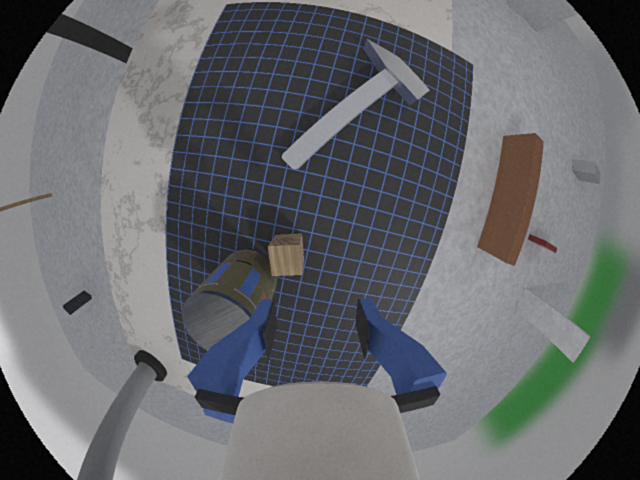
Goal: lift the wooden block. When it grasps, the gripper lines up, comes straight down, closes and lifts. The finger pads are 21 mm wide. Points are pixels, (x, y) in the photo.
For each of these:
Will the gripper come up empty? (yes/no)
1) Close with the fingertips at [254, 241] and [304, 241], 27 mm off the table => no
